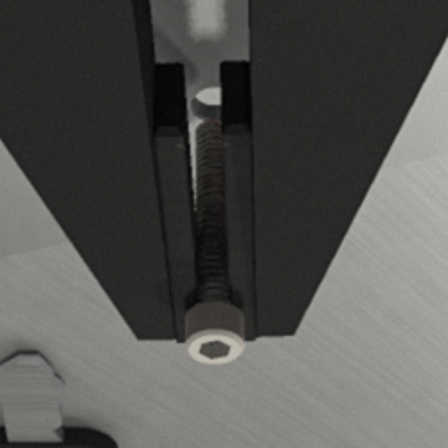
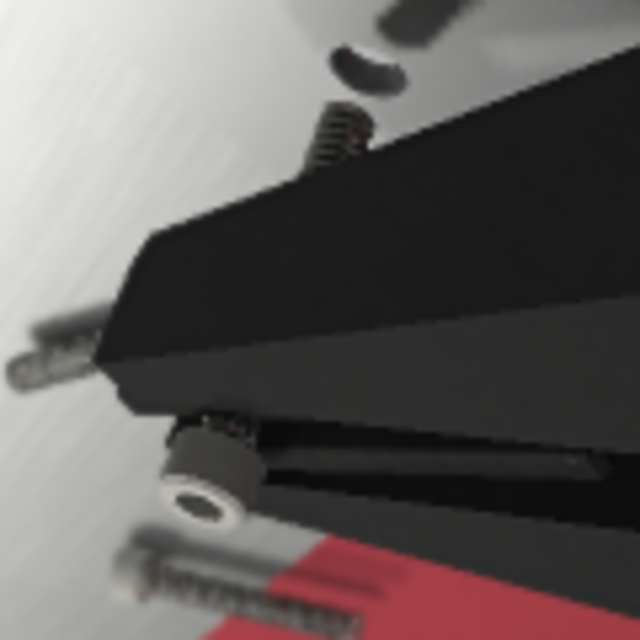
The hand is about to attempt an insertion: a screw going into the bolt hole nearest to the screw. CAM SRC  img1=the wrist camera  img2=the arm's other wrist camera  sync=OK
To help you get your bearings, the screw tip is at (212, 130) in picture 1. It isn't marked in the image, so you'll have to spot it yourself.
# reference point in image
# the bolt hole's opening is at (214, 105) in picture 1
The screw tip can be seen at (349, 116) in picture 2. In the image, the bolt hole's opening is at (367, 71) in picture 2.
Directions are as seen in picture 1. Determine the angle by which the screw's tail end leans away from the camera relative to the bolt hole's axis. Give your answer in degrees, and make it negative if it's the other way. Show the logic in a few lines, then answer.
Tip at (212, 130)
20 mm back along its center line: (214, 320)
If it were straight, that would be at (215, 320)
The difference has a component of 0.4 px toward the camera
At about 7.4 px/mm, that's 0.4 / 7.4 = 0.1 mm
Its tail end leans asin(0.1 / 20) = 0° that way
Final answer: 0

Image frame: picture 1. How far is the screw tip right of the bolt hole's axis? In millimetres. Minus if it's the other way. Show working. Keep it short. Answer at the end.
Tip at (212, 130), bolt hole at (214, 105)
Gap along the axis ≈ 3.0 mm
Pushed straight in, it lands at (211, 104)
Its miss has a component of 3.2 px left
Scale that way ≈ 11.41 px/mm
Offset = 3.2 / 11.41 = 0.3 mm
Final answer: -0.3
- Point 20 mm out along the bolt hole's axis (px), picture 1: (218, 290)
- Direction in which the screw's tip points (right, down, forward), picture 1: [-0.03, -0.86, 0.50]
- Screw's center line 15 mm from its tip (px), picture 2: (254, 367)
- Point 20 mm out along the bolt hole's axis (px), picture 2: (242, 406)
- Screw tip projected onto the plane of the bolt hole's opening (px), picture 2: (366, 68)
